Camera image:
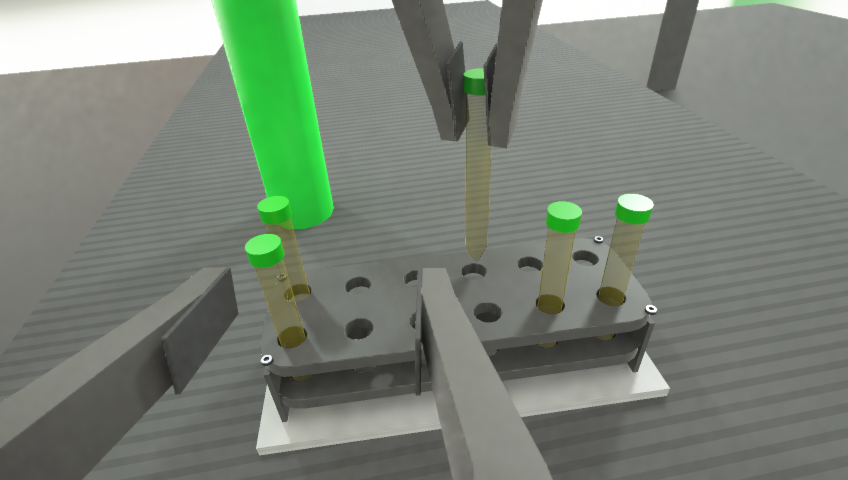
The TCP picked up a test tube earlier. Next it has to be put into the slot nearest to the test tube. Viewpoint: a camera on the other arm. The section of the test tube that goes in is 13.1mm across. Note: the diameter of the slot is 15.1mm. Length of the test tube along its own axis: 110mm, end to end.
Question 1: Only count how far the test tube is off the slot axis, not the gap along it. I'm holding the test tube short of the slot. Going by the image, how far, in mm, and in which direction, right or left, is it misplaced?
1 mm, right
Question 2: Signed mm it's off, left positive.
-1 mm
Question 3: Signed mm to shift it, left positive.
1 mm
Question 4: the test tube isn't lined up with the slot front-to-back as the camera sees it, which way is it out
back, away from the camera
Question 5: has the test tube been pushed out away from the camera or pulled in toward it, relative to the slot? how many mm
pushed out away from the camera, 3 mm
